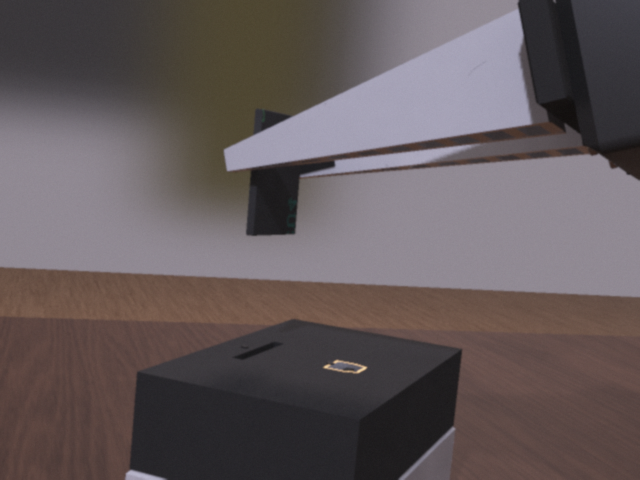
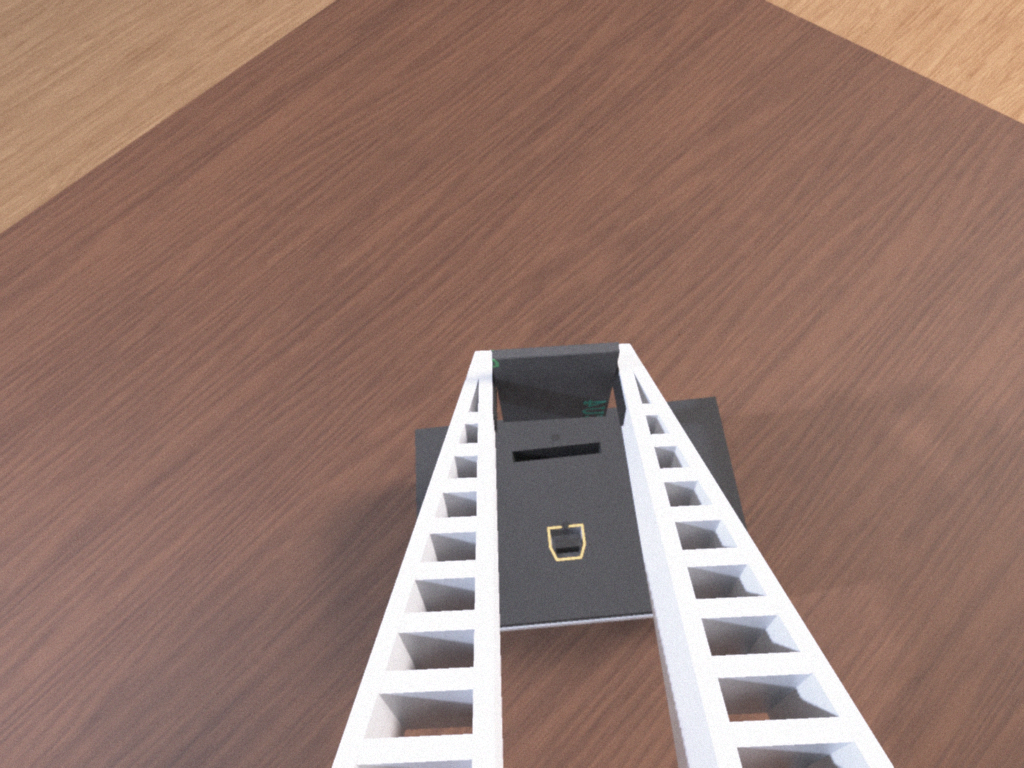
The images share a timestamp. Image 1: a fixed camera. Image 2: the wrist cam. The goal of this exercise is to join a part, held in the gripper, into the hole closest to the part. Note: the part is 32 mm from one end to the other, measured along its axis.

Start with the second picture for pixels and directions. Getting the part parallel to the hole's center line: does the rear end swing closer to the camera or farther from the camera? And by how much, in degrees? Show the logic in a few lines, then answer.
Leading end at (554, 415)
30 mm back along its center line: (555, 355)
If it were straight, that would be at (549, 360)
The difference has a component of 4.9 px farther from the camera
At about 4.75 px/mm, that's 4.9 / 4.75 = 1.0 mm
Its rear end leans asin(1.0 / 30) = 2° that way, so its leading end points closer to the camera
Final answer: 2° closer
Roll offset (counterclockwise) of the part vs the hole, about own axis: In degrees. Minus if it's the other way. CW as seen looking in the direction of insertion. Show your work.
Across its leading end, its midline runs from (503, 418) to (605, 412)
Matched to the hole, that would run from (503, 420) to (605, 410)
So it's rolled about 2° clockwise
Final answer: -2
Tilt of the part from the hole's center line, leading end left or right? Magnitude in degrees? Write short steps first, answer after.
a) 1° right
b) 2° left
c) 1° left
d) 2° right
Leading end at (554, 415)
30 mm back along its center line: (555, 355)
If it were straight, that would be at (549, 360)
The difference has a component of 5.7 px right
At about 5.28 px/mm, that's 5.7 / 5.28 = 1.1 mm
Its rear end leans asin(1.1 / 30) = 2° that way, so its leading end points left
Final answer: b
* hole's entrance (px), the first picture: (259, 350)
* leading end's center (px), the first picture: (271, 234)
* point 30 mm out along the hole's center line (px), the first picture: (269, 239)
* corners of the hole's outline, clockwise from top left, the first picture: (231, 357), (274, 341), (284, 343), (243, 359)
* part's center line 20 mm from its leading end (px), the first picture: (277, 159)
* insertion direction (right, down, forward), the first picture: [-0.10, 0.99, 0.10]
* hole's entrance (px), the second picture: (556, 452)
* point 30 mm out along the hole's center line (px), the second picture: (553, 415)
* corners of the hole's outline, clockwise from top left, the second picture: (512, 451), (600, 442), (601, 453), (513, 462)
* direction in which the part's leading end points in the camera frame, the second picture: [0.06, 0.43, 0.90]
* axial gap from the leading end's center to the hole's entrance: 31.3 mm
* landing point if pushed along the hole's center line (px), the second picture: (557, 453)
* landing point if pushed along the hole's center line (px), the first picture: (260, 350)
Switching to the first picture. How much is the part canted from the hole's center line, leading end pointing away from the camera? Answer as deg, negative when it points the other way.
-3
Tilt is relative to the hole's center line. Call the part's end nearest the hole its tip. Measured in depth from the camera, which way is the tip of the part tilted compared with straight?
Toward the camera
